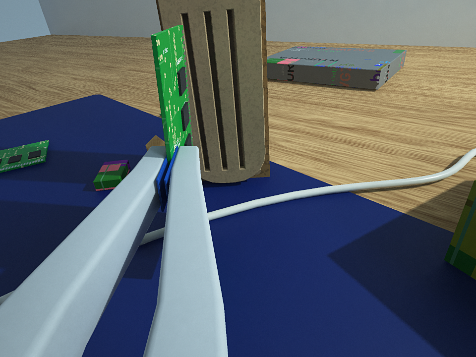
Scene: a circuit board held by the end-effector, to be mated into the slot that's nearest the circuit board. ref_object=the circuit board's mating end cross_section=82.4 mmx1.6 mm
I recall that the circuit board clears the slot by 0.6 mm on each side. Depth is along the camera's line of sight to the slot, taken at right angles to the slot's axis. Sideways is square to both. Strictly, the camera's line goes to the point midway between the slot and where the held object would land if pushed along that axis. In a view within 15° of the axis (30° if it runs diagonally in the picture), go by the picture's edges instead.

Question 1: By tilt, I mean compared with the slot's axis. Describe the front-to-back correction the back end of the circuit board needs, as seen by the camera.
Leaning away from the camera
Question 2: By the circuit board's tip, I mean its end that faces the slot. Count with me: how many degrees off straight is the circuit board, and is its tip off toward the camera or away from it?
2 degrees, away from the camera.
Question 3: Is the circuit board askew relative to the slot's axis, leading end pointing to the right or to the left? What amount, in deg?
1° right
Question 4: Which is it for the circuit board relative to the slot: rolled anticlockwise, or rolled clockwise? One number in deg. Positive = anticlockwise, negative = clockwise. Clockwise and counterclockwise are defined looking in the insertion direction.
-4
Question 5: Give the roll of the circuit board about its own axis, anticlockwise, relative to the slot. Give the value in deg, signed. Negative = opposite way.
-4
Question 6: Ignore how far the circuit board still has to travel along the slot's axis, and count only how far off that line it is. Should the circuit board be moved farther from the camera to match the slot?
No
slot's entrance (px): [197, 103]
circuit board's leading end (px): [189, 123]
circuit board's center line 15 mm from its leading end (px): [184, 135]
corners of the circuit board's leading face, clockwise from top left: [179, 30], [183, 30], [197, 194], [194, 194]
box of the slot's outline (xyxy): [181, 15, 209, 170]
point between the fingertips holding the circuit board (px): [175, 160]
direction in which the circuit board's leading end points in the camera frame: [0.00, -0.49, 0.87]
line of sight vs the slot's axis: 19°
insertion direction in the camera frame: [0.00, -0.52, 0.85]
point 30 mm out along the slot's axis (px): [189, 124]
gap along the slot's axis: 24.4 mm
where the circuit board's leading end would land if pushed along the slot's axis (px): [195, 106]
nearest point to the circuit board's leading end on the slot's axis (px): [191, 119]
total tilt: 2°
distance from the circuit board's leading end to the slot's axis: 2.2 mm
